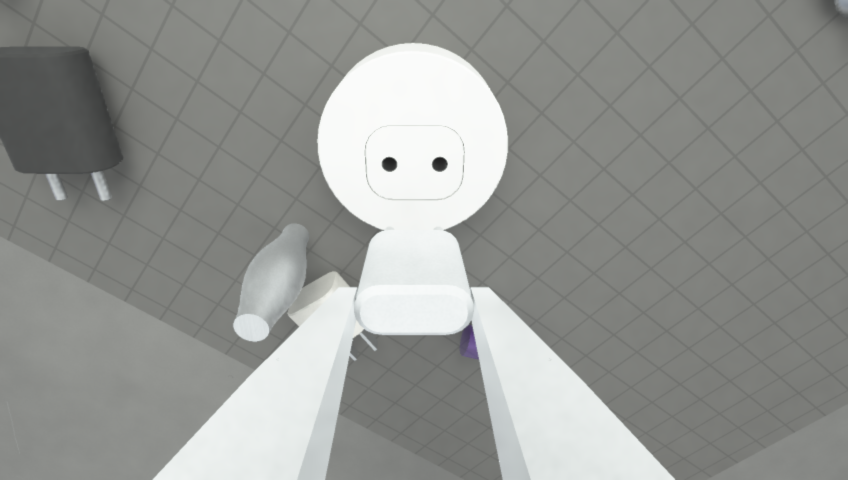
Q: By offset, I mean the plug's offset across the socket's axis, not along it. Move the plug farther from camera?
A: No

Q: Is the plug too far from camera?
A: Yes

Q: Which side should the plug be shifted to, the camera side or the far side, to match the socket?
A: The camera side, 25 mm.

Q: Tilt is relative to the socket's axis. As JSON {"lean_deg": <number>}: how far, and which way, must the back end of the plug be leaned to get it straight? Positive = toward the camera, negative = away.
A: {"lean_deg": -9}

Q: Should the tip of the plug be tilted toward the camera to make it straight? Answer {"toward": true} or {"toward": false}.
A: {"toward": true}

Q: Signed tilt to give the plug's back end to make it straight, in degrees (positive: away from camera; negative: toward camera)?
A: +9°
